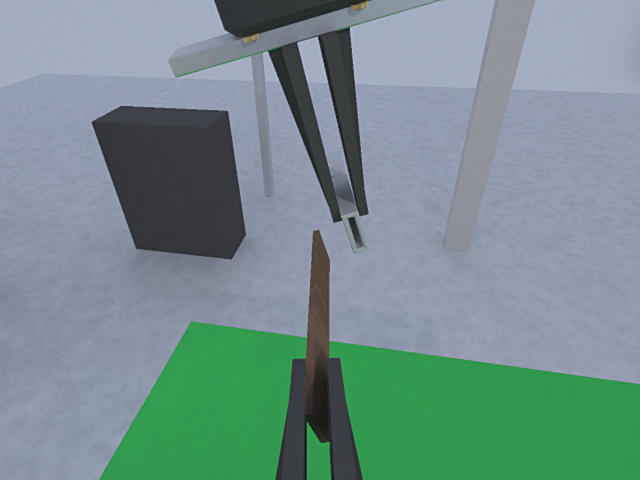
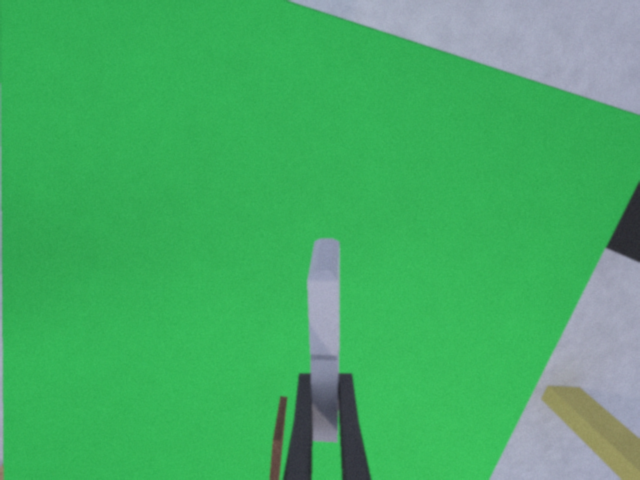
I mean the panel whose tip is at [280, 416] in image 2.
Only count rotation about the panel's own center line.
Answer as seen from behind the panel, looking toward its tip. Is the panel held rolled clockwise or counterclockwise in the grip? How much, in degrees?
15° counterclockwise
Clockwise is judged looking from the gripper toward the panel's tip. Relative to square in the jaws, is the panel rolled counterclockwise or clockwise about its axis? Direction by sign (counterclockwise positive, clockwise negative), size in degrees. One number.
15
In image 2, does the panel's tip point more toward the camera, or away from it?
Toward
